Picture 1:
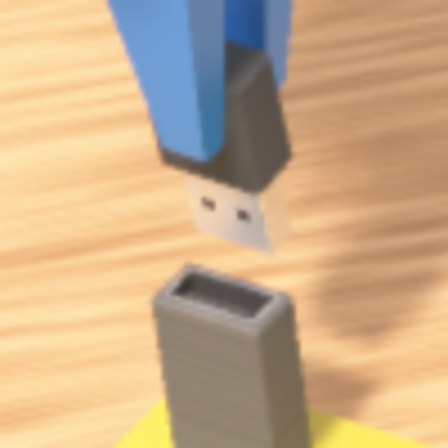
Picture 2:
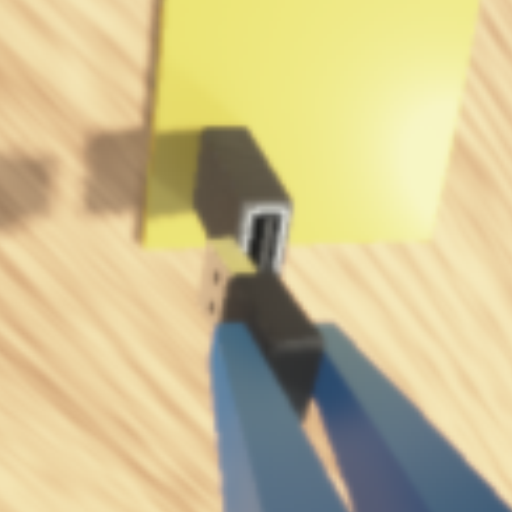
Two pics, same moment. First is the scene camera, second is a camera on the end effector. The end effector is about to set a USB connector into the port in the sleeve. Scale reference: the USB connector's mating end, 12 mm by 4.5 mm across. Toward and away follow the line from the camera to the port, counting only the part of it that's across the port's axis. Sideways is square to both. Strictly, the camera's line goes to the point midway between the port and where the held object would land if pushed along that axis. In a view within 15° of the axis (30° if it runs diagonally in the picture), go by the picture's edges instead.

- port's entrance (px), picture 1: (221, 295)
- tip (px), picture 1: (243, 231)
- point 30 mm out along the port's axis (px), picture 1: (195, 99)
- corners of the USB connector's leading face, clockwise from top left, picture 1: (214, 206), (292, 233), (273, 256), (194, 229)
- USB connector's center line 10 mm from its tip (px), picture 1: (230, 173)
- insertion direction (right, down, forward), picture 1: [0.10, 0.74, 0.67]
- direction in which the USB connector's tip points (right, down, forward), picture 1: [0.17, 0.66, 0.74]
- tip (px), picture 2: (214, 271)
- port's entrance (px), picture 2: (262, 247)
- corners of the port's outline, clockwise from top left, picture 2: (252, 213), (283, 212), (271, 280), (241, 281)
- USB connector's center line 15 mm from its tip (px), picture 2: (251, 326)
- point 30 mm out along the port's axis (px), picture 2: (321, 363)
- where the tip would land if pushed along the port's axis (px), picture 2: (209, 259)
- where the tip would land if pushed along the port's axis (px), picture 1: (246, 253)

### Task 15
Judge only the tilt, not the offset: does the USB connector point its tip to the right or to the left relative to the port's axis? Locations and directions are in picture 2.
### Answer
left

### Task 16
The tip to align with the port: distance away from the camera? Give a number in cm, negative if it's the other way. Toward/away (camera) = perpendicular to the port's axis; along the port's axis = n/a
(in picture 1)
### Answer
-0.79

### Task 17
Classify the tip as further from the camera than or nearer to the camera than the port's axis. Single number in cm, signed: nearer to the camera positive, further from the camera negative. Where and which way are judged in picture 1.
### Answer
-0.79
